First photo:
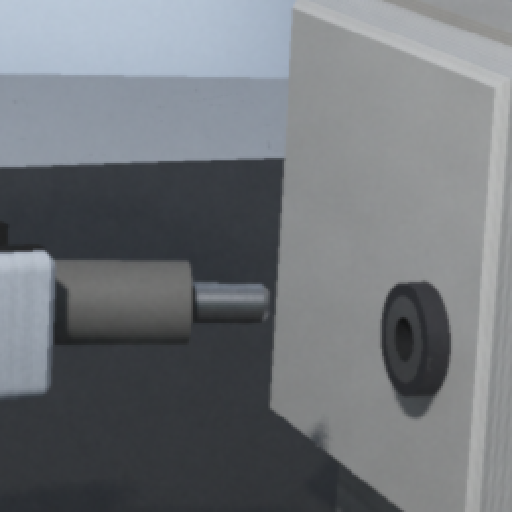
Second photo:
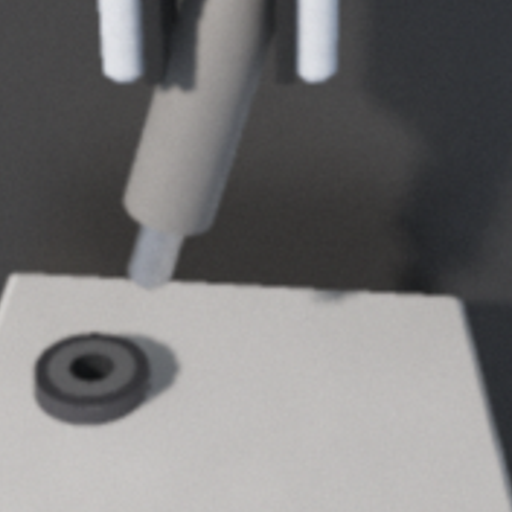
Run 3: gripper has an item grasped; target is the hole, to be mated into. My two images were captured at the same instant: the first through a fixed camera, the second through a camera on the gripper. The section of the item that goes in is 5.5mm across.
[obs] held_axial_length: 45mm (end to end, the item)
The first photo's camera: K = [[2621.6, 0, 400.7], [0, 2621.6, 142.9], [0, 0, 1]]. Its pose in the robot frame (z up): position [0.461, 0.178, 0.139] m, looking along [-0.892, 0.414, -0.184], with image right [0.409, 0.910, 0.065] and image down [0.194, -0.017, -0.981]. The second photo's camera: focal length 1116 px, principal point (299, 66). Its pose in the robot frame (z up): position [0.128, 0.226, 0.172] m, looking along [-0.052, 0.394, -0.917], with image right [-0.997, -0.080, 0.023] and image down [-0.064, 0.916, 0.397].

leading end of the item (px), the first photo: (267, 303)
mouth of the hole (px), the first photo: (403, 339)
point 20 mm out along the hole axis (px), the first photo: (268, 346)
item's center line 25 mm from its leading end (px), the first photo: (83, 302)
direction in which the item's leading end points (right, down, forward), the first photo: [0.98, 0.02, 0.20]
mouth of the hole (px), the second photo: (91, 367)
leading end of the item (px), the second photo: (146, 280)
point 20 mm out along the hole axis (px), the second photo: (92, 243)
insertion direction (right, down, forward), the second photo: [-0.08, 0.92, 0.39]
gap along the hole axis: 17.5 mm
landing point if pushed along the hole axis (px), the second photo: (143, 389)
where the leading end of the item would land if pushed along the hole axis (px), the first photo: (383, 298)
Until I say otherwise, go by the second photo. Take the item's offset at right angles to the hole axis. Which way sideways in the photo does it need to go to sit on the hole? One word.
left
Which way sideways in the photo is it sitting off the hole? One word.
right
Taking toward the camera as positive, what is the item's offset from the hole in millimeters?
4.8 mm
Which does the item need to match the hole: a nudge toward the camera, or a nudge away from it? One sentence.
It needs a nudge away from the camera.
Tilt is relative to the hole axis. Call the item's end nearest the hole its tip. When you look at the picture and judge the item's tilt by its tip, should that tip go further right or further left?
The tip should go further right.
